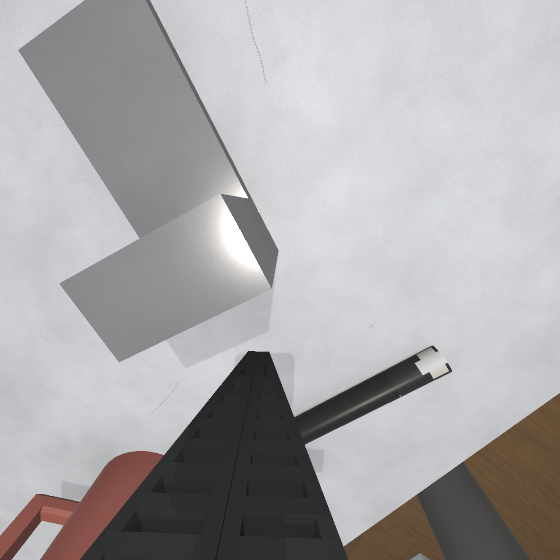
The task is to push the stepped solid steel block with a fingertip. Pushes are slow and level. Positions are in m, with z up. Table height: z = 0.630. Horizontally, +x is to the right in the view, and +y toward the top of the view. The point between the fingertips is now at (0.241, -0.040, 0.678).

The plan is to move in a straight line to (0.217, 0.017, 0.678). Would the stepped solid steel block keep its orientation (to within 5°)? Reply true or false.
false

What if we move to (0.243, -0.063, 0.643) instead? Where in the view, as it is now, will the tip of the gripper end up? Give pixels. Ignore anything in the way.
(270, 366)

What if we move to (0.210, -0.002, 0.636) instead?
(204, 255)
